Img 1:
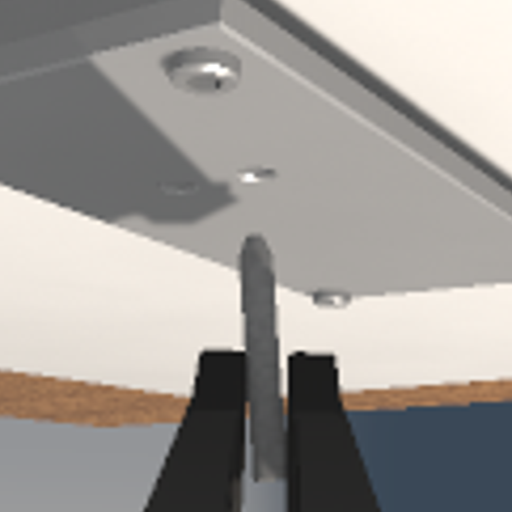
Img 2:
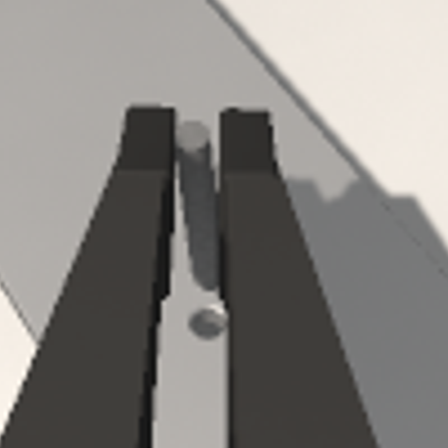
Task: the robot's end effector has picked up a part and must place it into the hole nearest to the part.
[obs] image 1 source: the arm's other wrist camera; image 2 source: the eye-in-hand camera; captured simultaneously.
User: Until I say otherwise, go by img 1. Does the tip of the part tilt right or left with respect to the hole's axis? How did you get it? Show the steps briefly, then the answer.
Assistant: Tip at (254, 236)
20 mm back along its center line: (265, 405)
If it were straight, that would be at (249, 405)
The difference has a component of 15.9 px right
At about 8.6 px/mm, that's 15.9 / 8.6 = 1.8 mm
Its back end leans asin(1.8 / 20) = 5° that way, so its tip points left
Final answer: left

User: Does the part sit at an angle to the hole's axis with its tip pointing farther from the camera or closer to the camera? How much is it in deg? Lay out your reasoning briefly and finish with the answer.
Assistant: If it were straight, the part would be seen about 76° from end-on
It's seen about 76° from end-on
Its back end leans 76 - 76 = 0°
Final answer: 0°

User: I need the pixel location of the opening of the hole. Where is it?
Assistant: (255, 174)

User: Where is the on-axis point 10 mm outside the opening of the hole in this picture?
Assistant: (253, 257)

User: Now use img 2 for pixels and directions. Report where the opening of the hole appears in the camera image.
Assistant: (208, 322)

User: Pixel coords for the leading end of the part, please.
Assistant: (209, 284)

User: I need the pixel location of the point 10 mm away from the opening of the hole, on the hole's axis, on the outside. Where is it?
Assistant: (210, 279)

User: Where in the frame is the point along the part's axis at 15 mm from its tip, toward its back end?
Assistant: (200, 213)

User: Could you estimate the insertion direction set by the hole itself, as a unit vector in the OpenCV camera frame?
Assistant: [-0.03, 0.61, 0.79]

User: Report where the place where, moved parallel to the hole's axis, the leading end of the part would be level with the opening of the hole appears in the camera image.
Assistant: (208, 315)

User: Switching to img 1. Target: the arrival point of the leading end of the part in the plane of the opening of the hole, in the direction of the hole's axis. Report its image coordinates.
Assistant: (256, 177)
